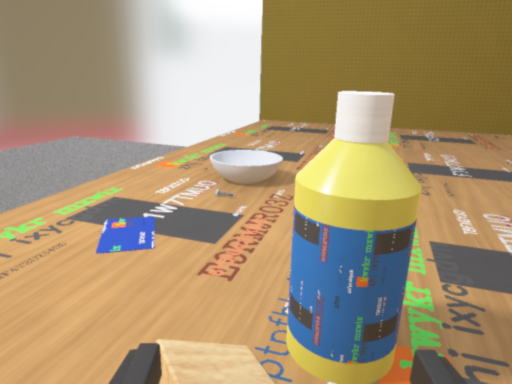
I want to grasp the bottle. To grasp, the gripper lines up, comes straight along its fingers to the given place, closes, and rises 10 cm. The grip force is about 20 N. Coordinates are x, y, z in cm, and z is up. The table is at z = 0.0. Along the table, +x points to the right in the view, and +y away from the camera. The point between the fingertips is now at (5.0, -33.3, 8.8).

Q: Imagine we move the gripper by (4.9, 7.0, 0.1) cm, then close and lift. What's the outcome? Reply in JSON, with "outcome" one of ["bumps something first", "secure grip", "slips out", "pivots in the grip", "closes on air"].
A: {"outcome": "closes on air"}

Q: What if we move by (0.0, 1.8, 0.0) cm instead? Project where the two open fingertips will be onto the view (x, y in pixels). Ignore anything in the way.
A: (174, 319) and (389, 324)

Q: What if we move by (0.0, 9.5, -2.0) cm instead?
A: (205, 260) and (336, 263)
